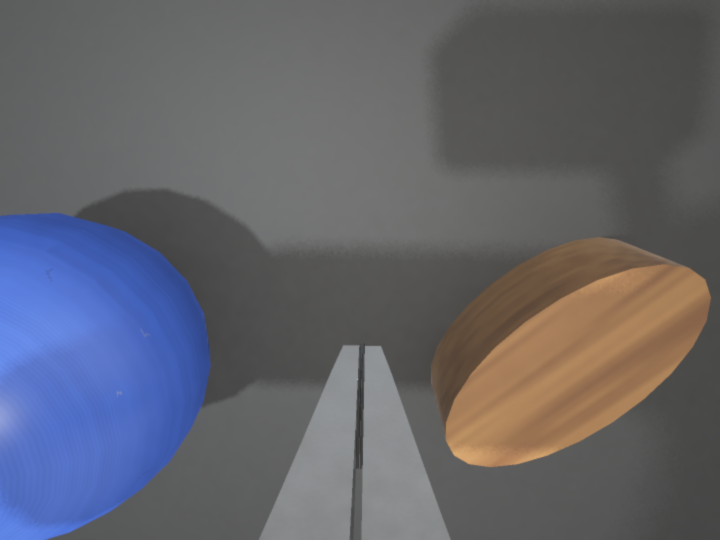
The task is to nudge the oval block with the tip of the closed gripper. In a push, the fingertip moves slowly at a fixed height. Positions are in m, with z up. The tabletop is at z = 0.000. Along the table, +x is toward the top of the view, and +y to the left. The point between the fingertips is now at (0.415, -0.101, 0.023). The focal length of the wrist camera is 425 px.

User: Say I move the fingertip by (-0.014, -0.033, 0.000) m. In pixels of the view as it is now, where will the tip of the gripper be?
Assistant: (481, 415)

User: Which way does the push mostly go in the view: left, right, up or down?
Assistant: right

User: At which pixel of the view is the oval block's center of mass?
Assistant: (547, 347)

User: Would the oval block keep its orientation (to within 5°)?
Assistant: No
